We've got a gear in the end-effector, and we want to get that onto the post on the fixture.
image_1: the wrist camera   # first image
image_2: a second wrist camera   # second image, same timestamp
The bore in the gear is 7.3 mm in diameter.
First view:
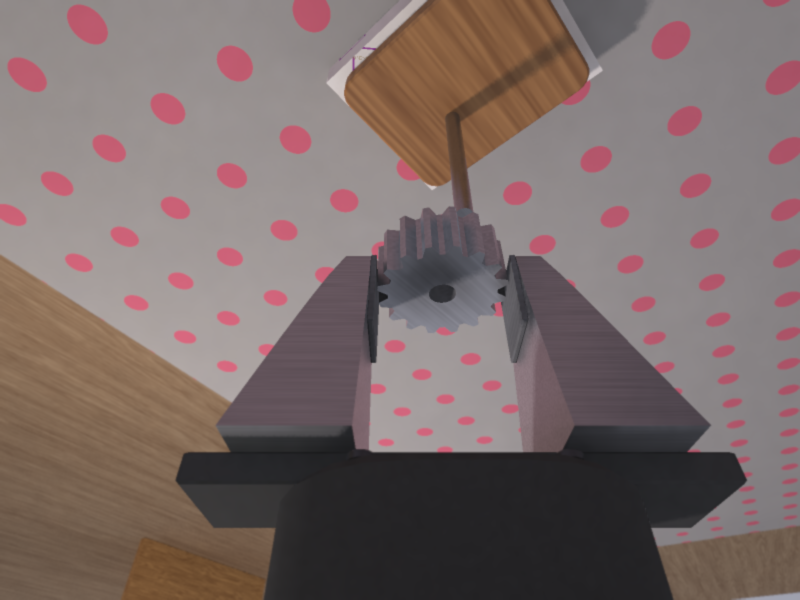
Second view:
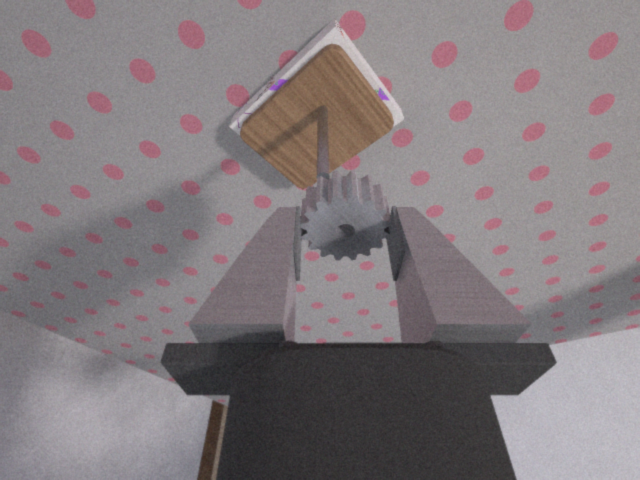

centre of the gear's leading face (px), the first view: [439, 254]
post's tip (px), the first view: [464, 215]
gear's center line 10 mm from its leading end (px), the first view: [441, 280]
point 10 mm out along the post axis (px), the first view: [467, 236]
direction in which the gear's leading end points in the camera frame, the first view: [-0.02, -0.76, 0.64]
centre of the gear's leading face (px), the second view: [344, 205]
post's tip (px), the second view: [323, 177]
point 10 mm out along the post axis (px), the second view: [323, 192]
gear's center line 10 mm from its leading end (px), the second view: [345, 222]
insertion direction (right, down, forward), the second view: [0.00, -0.74, 0.67]
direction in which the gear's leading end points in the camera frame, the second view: [0.02, -0.72, 0.69]
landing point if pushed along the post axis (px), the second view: [342, 178]
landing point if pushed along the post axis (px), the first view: [436, 215]
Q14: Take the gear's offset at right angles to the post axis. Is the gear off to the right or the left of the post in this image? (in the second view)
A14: The right
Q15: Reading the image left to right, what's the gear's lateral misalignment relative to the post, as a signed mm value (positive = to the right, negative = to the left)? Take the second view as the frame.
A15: +8.6 mm
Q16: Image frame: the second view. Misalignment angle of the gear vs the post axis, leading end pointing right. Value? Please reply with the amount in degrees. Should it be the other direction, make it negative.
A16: 1.0
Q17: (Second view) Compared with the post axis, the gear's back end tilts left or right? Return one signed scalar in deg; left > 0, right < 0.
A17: 1.0
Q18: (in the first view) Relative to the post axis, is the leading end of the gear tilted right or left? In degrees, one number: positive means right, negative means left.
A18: -0.8
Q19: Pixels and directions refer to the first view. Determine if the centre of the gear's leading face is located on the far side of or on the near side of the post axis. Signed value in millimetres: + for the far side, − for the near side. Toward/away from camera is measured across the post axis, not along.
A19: -1.5
